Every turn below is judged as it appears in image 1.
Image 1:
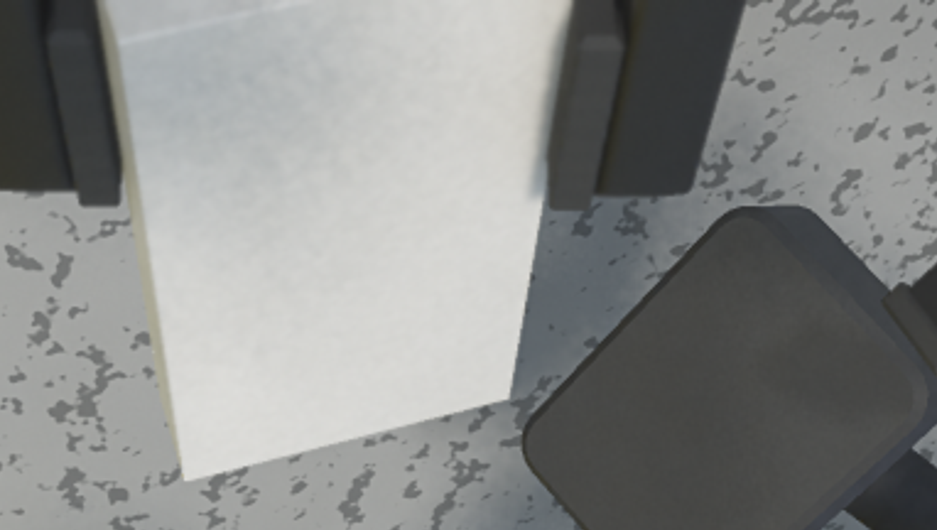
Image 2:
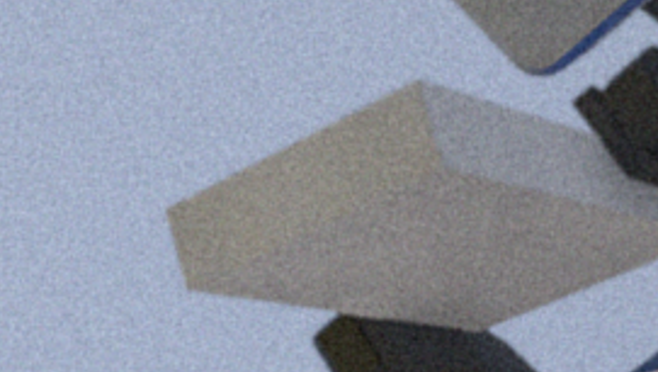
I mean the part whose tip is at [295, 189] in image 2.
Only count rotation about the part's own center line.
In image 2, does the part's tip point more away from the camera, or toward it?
toward

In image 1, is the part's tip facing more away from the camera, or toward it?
away

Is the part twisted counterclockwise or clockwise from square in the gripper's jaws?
counterclockwise

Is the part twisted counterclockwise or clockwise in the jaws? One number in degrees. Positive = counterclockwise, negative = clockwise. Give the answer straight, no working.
17
